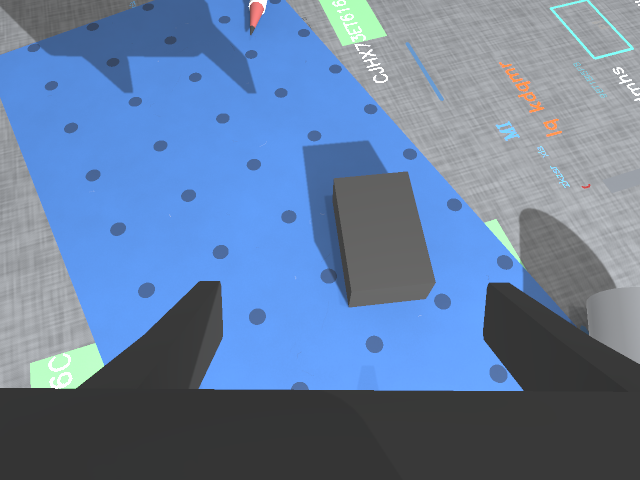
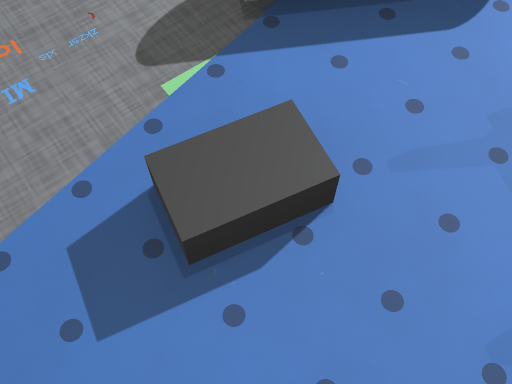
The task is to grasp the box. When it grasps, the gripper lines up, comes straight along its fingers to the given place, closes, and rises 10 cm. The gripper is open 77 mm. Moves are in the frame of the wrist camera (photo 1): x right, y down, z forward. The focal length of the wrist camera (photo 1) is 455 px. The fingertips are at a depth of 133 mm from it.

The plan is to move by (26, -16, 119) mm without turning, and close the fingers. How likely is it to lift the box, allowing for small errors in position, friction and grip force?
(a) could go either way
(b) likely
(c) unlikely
a
